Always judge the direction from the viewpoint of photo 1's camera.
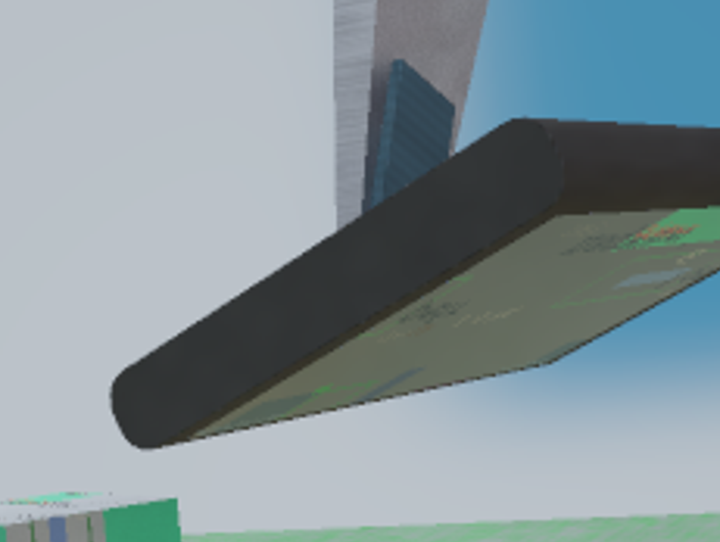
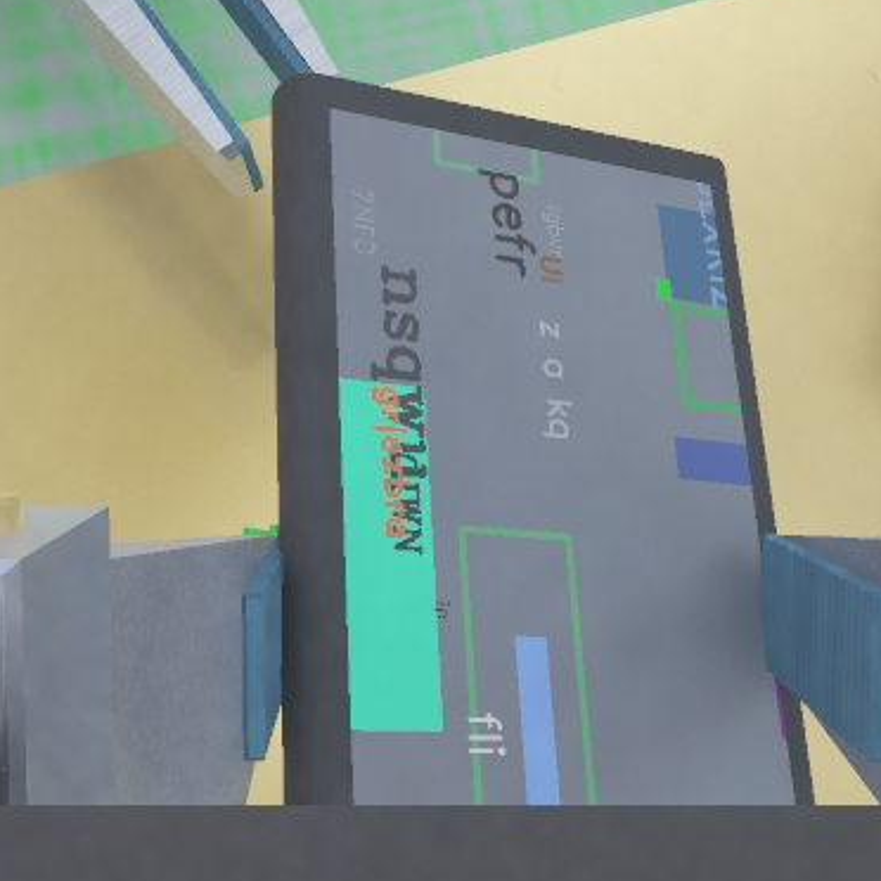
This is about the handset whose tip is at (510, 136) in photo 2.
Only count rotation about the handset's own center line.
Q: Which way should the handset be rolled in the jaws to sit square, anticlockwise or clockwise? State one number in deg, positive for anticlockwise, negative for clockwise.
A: -23.0
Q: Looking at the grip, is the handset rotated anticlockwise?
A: yes
